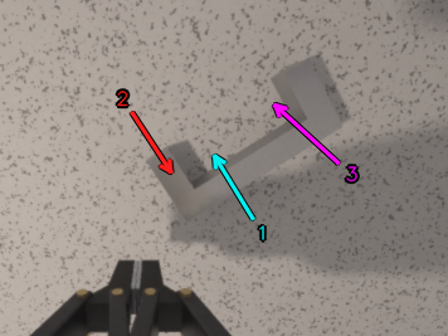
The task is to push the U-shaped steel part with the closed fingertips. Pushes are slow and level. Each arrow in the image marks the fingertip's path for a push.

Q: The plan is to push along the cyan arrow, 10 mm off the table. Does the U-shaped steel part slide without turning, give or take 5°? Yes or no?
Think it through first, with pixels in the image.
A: The push goes from (252, 218) to (214, 156).
In the image, it goes mostly up.
The center of mass is at (243, 152).
The push's line passes left of the center of mass.
Pushing up, left of the center of mass, turns it clockwise.
Answer: No
